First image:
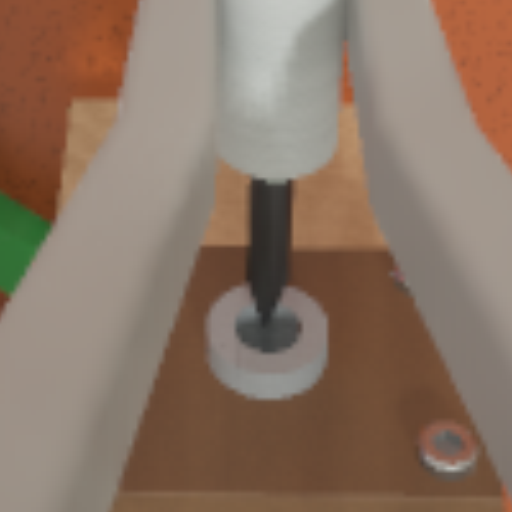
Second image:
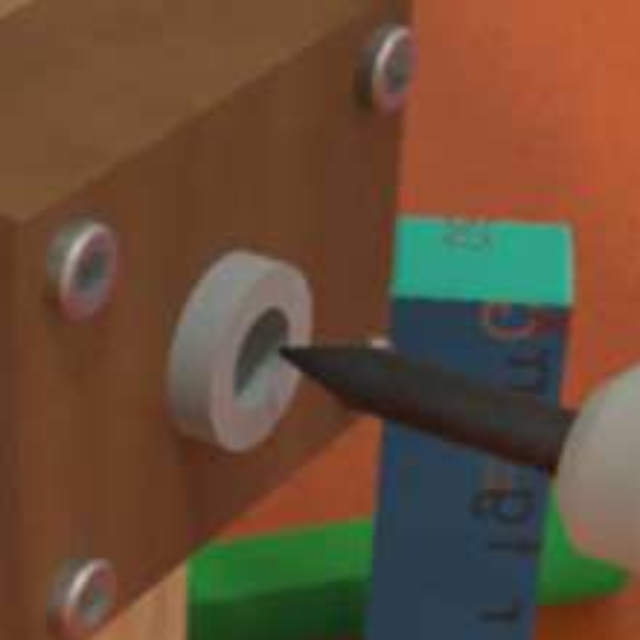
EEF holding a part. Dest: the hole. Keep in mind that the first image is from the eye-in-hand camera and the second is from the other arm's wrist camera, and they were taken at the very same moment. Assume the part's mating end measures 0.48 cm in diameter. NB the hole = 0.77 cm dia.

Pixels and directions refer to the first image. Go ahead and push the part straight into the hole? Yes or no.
Yes. It's lined up and straight, so push it straight in.
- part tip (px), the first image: (264, 324)
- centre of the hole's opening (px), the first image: (267, 326)
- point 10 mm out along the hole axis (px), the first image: (271, 260)
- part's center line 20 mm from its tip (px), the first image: (271, 187)
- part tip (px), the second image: (279, 350)
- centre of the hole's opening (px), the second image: (262, 359)
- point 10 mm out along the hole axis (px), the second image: (380, 398)
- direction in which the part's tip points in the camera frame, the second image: [-0.82, -0.36, 0.44]
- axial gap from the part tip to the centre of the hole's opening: 1 mm
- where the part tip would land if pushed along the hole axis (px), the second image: (265, 346)
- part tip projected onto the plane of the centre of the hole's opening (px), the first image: (264, 332)
